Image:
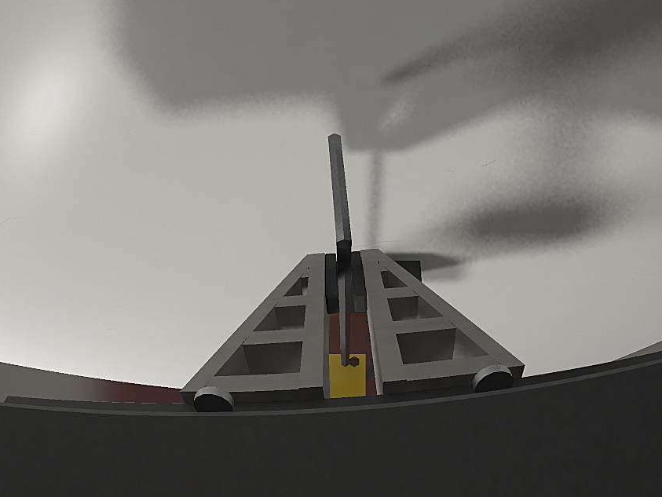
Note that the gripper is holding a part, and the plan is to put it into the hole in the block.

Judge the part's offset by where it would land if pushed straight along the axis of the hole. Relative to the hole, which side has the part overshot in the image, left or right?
Left

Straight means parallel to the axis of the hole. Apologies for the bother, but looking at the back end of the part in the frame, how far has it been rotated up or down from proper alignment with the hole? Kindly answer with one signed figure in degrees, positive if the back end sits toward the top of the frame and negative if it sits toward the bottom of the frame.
+5°

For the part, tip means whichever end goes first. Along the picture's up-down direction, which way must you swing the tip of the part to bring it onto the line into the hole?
Upward
